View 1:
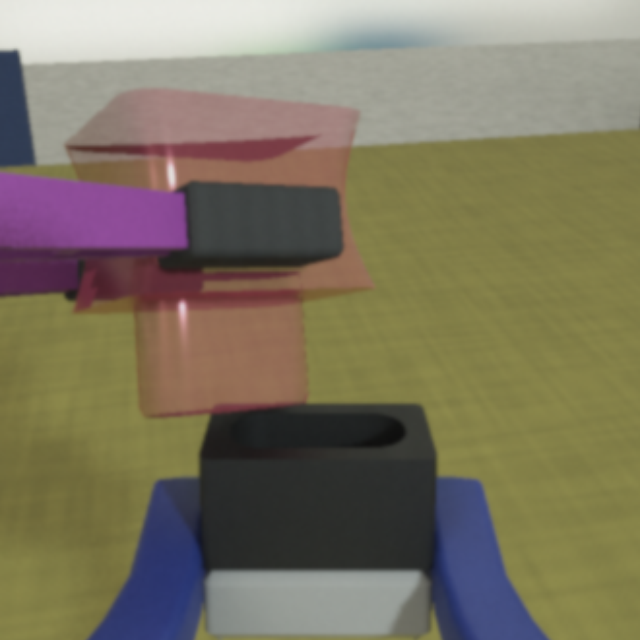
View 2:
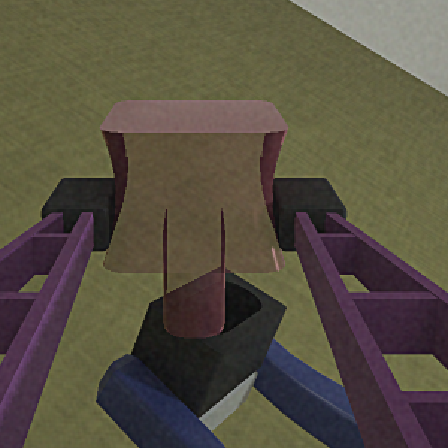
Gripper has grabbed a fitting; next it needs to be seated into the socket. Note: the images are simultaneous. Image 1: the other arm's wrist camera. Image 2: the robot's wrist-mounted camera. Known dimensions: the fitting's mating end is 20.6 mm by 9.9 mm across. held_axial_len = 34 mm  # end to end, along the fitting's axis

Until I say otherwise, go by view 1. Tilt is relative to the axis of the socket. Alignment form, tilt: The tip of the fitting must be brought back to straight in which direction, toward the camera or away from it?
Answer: The tip must be brought back 20° away from the camera.
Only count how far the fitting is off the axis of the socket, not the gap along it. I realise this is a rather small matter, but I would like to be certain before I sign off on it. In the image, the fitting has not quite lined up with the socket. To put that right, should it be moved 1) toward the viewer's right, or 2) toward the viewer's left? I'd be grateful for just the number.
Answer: 1
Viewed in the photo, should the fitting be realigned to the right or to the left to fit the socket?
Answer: Right
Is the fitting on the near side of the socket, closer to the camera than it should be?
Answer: No
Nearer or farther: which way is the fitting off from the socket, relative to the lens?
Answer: Farther
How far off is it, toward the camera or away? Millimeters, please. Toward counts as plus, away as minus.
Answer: -1 mm
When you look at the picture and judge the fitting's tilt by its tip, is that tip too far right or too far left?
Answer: The tip is too far right.
